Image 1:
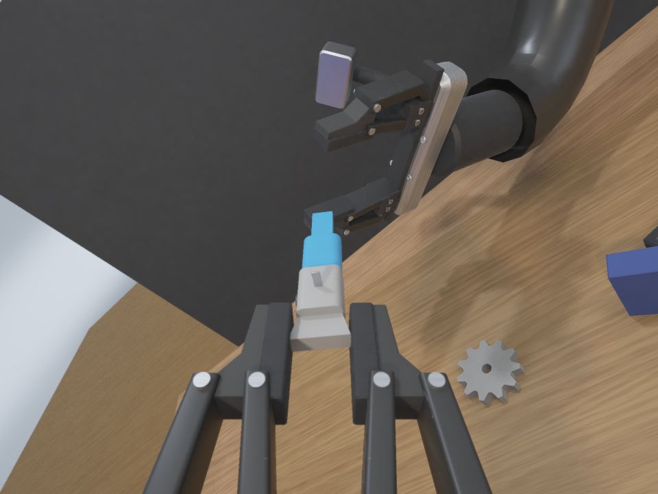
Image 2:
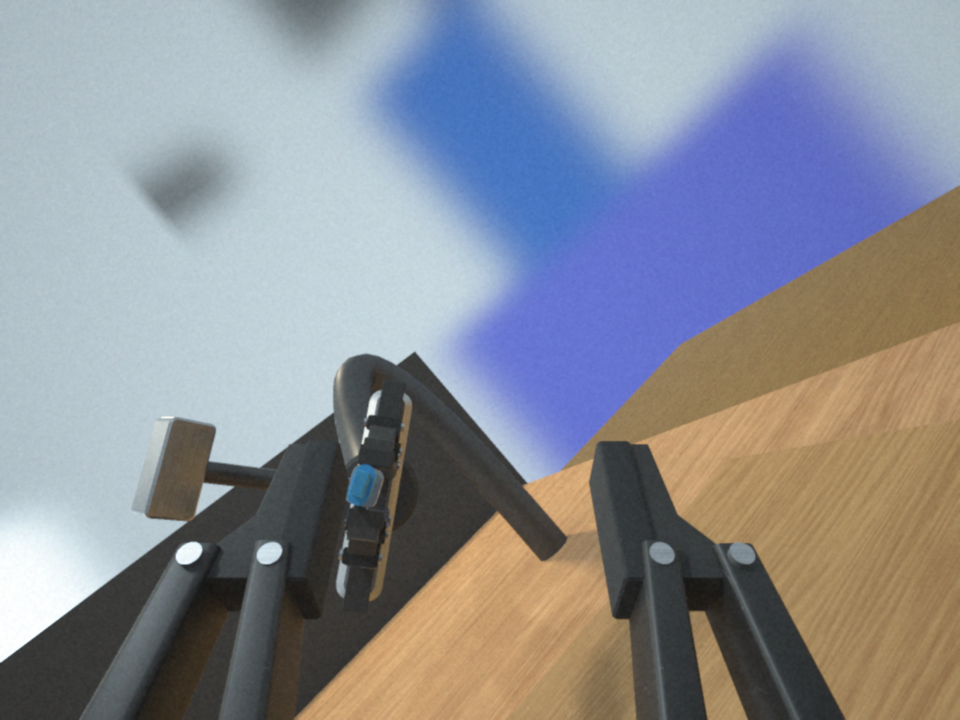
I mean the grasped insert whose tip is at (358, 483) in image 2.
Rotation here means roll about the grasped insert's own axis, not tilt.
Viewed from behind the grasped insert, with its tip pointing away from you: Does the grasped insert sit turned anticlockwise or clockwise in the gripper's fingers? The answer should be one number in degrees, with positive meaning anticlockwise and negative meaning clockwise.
+8
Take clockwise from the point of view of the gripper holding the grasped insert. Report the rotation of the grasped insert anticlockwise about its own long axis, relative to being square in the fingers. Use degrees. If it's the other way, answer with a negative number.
+8
